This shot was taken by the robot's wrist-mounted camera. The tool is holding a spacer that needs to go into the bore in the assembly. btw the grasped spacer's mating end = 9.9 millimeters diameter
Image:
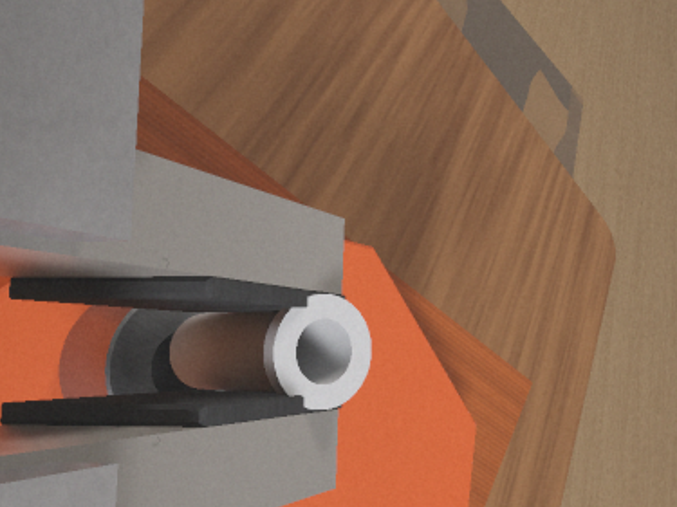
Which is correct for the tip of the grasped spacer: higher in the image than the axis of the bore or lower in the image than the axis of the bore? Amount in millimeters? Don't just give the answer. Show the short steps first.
Tip at (205, 351), bore at (188, 367)
Gap along the axis ≈ 3.6 mm
Pushed straight in, it lands at (191, 351)
Its miss has a component of 16.0 px up in the image
Scale that way ≈ 7.53 px/mm
Offset = 16.0 / 7.53 = 2.1 mm
Answer: higher, 2.1 mm
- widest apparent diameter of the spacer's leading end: 76 px
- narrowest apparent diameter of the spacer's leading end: 69 px
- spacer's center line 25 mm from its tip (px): (318, 351)
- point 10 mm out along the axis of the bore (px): (229, 367)
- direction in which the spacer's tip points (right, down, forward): [-0.77, 0.07, 0.63]
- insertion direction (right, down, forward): [-0.77, 0.07, 0.63]
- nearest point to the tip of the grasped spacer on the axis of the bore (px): (202, 367)
